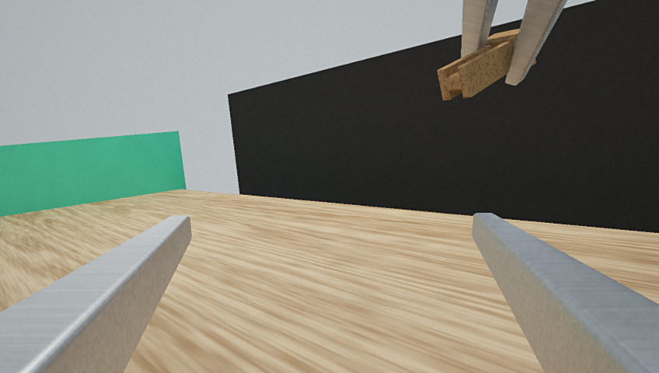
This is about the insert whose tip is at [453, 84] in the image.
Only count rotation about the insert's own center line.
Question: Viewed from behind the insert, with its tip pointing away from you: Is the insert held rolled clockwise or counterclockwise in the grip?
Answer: clockwise
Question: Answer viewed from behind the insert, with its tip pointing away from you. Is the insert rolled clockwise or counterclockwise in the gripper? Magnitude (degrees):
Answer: 25° clockwise
